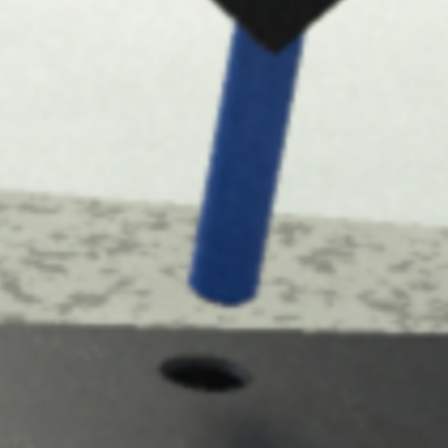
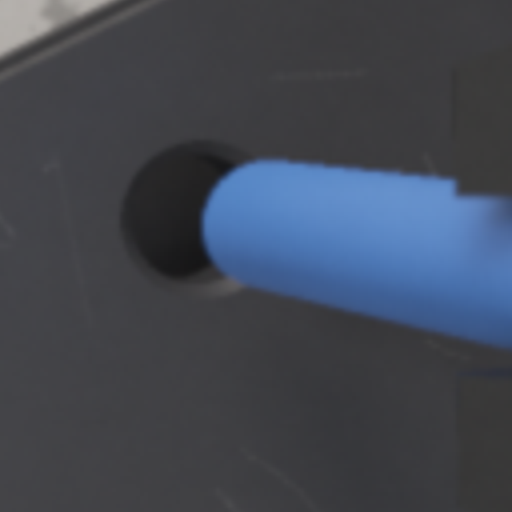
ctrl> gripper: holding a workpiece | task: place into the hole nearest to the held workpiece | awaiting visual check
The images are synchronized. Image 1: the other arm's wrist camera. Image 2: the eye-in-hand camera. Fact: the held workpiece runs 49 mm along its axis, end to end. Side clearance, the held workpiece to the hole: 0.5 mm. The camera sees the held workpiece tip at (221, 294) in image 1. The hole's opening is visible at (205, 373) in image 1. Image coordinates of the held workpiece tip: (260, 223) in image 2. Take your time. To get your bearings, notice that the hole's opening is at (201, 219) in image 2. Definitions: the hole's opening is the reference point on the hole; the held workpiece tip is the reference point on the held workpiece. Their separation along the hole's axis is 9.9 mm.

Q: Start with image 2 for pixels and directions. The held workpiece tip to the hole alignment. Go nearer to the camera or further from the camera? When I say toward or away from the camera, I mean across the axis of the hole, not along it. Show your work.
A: Image 2: tip at (260, 223), hole at (201, 219)
Image 1: tip at (221, 294), hole at (205, 373)
Let g be the gap along the axis, d the offset away from image 2's camera, and s the offset downward in image 2
s ≈ -0.2 mm
In image 2 it looks 3.7 mm out along the axis: 0.28 g + 0.96 d = 3.7
In image 1 it looks 9.2 mm out along the axis: 0.93 g - 0.13 d - 0.34 s = 9.2
Solving: g = 10.0 mm, d = 1.0 mm
Answer: Nearer
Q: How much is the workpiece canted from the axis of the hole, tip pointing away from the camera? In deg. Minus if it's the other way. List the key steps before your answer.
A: If it were straight, the workpiece would be seen about 18° from end-on
It's seen about 23° from end-on
Its rear end leans 23 - 18 = 5° further from the camera, so its tip points nearer to the camera
Answer: -5
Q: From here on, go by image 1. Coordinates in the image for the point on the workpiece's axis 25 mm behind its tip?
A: (257, 94)
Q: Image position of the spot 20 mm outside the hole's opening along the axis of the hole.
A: (221, 211)
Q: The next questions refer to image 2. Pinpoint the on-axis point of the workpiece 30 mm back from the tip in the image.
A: (498, 264)
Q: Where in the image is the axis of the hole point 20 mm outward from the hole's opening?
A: (299, 231)
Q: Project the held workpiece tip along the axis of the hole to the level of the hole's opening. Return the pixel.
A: (214, 218)
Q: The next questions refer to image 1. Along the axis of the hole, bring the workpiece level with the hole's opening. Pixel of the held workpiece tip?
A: (213, 374)
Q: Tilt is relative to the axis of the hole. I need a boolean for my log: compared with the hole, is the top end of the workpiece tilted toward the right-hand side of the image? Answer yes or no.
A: yes
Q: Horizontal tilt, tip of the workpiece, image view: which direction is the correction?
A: Right
